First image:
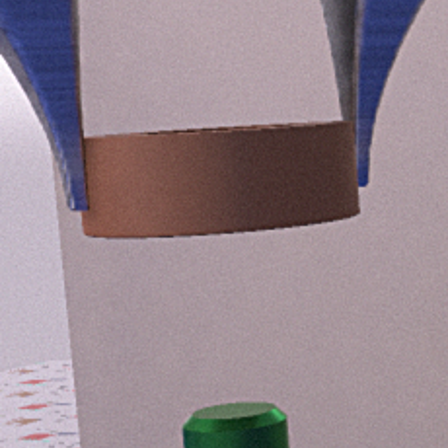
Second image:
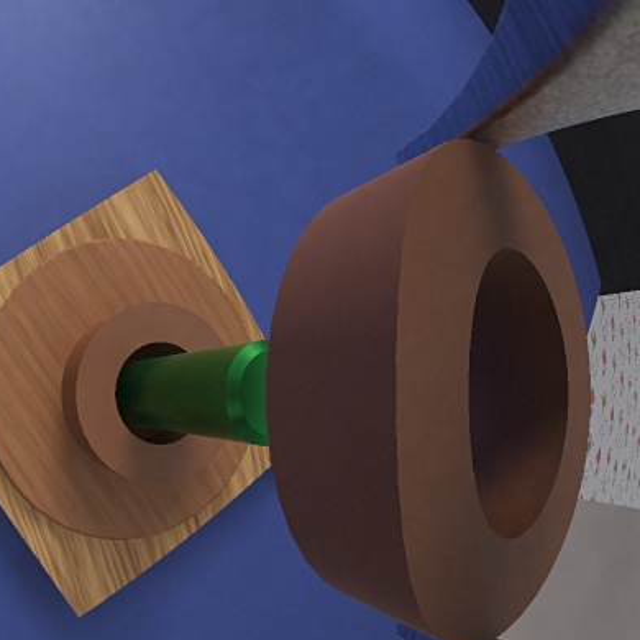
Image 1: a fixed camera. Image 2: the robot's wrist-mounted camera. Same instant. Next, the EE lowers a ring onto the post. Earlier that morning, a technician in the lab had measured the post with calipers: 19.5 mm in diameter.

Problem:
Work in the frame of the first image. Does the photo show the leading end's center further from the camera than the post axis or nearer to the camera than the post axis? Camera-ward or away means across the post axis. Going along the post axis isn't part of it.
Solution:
Nearer
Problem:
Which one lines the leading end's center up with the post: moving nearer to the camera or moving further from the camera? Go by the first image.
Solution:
Further
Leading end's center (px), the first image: [224, 223]
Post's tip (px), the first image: [234, 410]
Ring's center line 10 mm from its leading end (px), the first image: [219, 169]
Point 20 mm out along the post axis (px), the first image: [225, 305]
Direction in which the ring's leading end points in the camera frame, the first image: [0.06, 0.99, 0.12]
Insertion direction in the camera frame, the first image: [0.06, 0.99, 0.12]
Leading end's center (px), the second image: [412, 394]
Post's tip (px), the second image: [273, 393]
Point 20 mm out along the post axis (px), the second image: [347, 392]
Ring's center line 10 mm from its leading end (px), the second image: [476, 393]
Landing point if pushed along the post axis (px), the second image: [258, 394]
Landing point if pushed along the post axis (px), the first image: [240, 412]
